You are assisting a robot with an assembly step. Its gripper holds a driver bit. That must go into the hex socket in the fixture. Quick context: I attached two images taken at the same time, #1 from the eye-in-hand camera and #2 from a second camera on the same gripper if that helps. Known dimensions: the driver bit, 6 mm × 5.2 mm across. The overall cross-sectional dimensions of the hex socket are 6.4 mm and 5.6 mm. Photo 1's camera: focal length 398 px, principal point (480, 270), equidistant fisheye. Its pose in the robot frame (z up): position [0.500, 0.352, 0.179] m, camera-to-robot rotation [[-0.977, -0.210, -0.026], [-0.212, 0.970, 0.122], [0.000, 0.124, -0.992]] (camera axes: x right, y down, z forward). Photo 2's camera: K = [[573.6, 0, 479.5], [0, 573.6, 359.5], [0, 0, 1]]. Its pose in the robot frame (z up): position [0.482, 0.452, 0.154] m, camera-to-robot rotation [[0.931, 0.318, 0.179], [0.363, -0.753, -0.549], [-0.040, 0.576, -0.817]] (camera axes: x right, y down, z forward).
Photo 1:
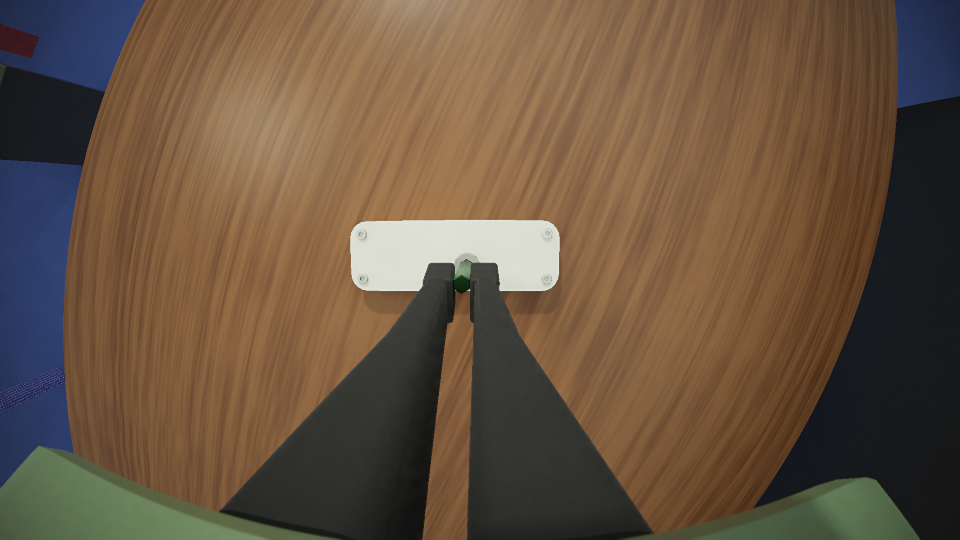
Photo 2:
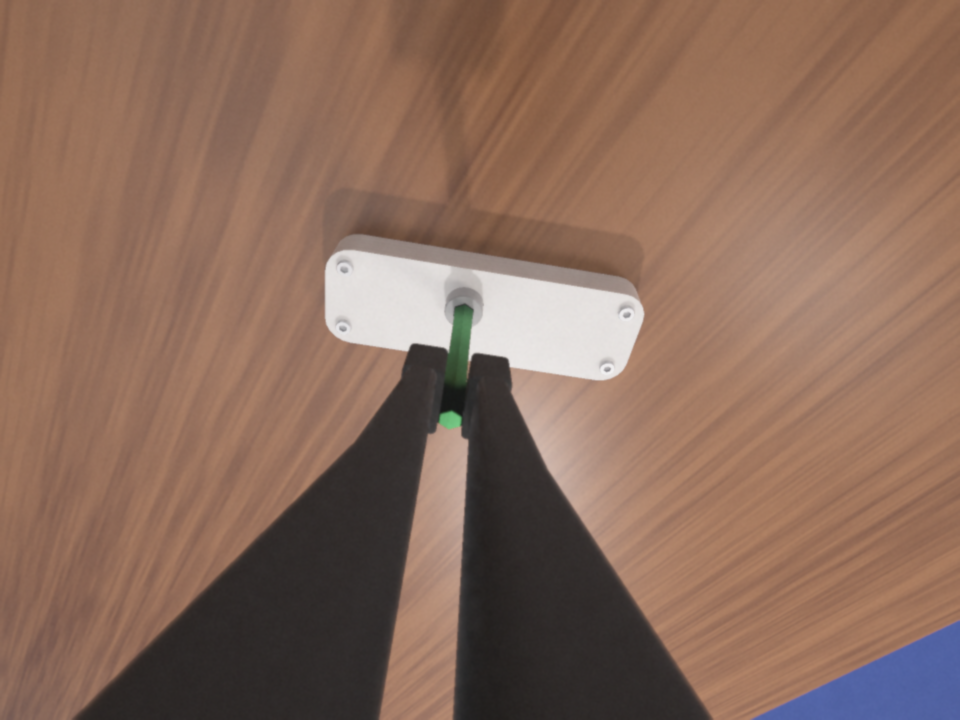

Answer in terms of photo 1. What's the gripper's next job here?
It's lined up and straight, so push it straight in.
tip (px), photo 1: (466, 266)
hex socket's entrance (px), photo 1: (466, 266)
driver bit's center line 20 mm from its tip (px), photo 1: (464, 273)
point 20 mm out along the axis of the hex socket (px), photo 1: (464, 273)
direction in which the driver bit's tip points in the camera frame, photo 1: [0.00, -0.12, 0.99]
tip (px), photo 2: (463, 313)
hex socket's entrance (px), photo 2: (463, 312)
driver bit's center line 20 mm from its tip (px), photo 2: (458, 353)
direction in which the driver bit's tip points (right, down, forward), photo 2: [0.04, -0.58, 0.82]
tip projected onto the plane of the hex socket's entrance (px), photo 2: (463, 312)
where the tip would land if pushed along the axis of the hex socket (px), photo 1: (466, 266)
